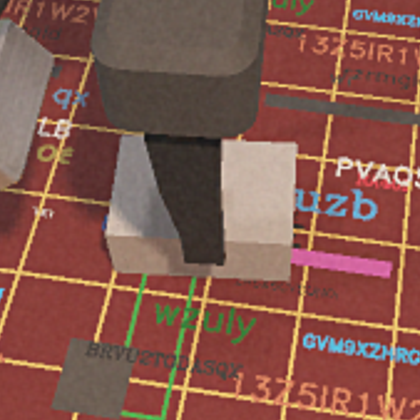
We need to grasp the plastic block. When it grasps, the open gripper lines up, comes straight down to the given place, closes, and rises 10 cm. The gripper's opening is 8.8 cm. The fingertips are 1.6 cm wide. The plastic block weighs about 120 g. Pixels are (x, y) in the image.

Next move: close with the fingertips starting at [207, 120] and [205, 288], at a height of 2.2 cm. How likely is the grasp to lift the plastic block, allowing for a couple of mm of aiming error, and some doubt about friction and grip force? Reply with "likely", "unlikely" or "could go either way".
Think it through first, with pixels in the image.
Way in: clear.
The fingers overlap it by 1.0 cm from their tips.
Width at the pads: 5.2 cm
Once gripped, the pads press on it head-on.
Weight: about 120 g
Center of mass: [205, 208], 0.1 cm horizontally from the middle of where it's gripped
The pads can hold that.
Answer: likely
